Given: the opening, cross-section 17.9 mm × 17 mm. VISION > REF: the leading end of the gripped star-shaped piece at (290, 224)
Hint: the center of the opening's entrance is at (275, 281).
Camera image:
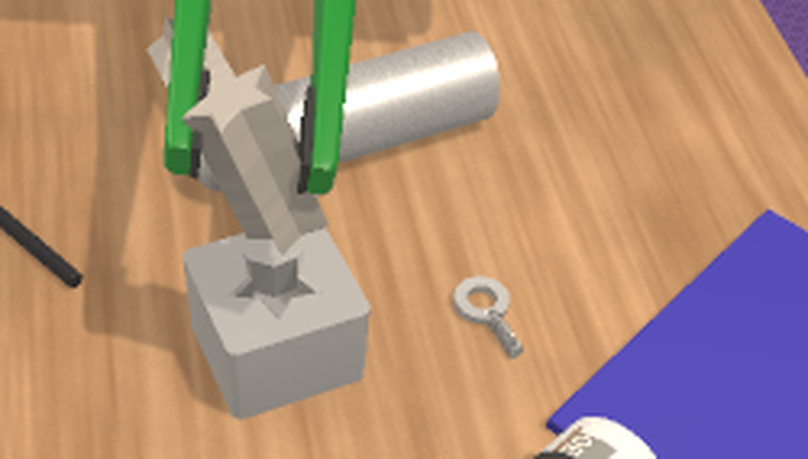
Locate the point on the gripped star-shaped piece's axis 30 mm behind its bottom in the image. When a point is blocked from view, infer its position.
(231, 101)

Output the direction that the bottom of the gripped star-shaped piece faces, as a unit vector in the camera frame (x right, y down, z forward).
[0.33, 0.54, 0.78]

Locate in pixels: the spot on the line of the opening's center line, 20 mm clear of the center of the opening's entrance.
(273, 214)

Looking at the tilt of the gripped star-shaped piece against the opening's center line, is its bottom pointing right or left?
Right

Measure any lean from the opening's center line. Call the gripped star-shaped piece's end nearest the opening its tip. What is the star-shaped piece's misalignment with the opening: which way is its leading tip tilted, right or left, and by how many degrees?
Right, 20 degrees

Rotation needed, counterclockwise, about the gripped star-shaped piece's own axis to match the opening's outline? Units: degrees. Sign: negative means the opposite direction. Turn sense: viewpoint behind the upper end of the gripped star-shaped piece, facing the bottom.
13

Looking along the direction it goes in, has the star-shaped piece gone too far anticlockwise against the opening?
No

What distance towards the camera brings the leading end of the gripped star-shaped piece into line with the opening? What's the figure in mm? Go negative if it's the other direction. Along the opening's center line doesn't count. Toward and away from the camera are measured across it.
-5.5

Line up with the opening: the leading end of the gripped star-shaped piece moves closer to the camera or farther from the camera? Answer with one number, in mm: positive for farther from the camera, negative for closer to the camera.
5.5

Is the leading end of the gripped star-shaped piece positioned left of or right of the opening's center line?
Right
